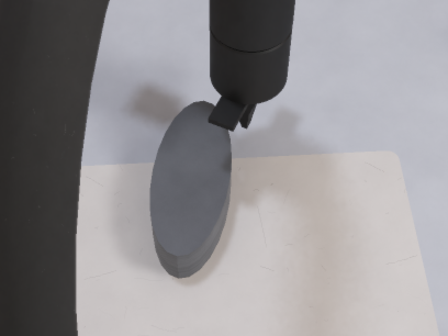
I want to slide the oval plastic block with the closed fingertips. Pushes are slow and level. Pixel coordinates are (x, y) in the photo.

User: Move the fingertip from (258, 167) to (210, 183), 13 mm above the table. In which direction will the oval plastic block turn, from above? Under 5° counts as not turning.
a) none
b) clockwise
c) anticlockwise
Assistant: a
